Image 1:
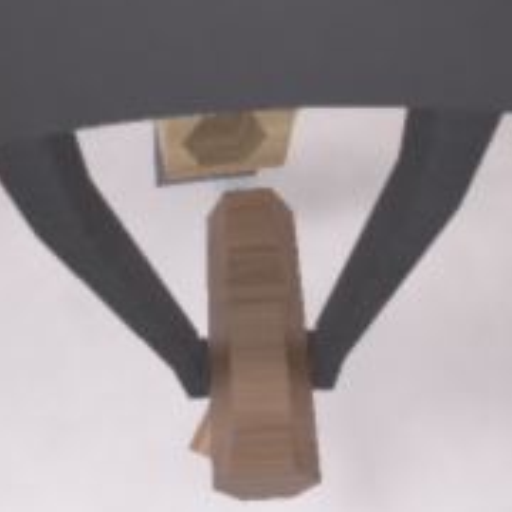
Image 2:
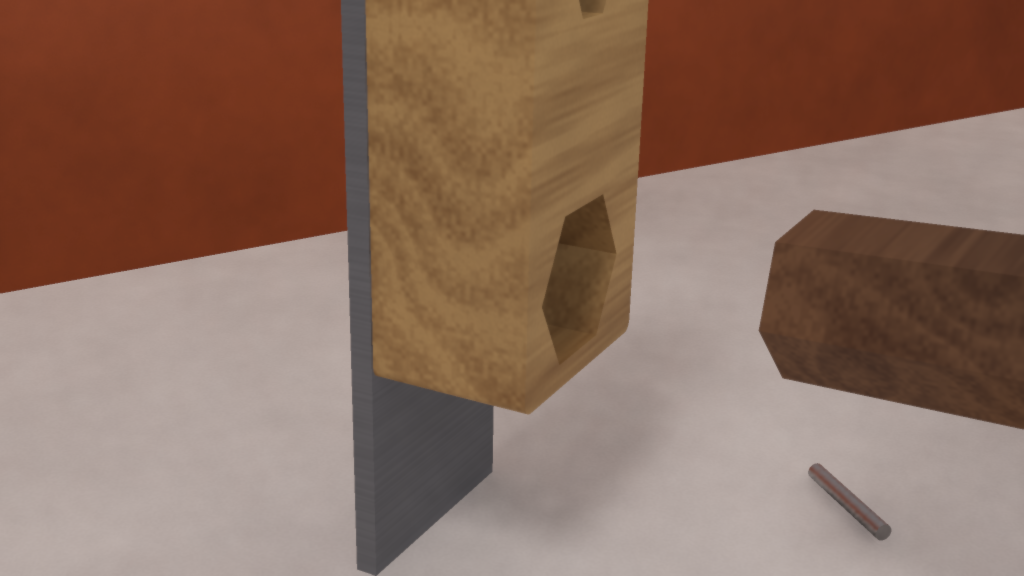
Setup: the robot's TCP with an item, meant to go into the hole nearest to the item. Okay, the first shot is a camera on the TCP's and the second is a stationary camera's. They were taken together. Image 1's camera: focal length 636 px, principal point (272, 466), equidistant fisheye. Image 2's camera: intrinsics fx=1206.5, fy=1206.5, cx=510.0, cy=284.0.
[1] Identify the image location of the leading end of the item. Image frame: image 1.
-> (249, 214)

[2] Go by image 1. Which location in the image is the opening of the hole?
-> (225, 140)

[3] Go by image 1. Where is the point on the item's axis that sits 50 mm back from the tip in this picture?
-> (257, 329)

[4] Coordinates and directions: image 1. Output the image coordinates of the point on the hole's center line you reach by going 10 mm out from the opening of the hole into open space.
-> (230, 157)

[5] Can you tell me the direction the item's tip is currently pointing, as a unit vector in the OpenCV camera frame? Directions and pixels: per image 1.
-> [-0.06, -0.94, 0.33]

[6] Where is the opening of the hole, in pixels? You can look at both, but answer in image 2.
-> (581, 279)

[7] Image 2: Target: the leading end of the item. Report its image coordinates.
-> (798, 293)

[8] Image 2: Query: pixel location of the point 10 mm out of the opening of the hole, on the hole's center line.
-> (626, 287)

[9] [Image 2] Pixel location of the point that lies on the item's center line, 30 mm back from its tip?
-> (960, 320)

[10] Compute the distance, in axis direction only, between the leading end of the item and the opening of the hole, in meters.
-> 0.0440 m

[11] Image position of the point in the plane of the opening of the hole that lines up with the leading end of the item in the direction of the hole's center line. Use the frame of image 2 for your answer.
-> (583, 253)

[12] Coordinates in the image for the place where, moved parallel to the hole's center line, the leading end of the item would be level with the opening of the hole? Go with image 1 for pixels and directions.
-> (226, 130)

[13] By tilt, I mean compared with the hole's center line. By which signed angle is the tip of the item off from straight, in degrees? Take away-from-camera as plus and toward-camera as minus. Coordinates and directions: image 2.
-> +11.2°

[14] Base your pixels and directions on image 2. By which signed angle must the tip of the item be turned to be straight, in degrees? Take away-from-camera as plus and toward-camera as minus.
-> -11.2°

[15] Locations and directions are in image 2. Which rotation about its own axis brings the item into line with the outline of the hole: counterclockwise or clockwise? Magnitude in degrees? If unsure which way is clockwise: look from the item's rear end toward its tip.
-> clockwise, 8.0°

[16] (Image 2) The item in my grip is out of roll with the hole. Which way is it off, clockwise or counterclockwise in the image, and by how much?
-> Counterclockwise, by 8.0°.

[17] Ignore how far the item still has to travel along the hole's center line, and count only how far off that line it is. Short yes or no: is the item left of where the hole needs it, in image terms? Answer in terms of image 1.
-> No

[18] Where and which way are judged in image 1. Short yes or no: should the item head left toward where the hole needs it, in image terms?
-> Yes

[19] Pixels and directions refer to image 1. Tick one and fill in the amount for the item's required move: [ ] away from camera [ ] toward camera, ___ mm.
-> Away from camera, 5.2 mm
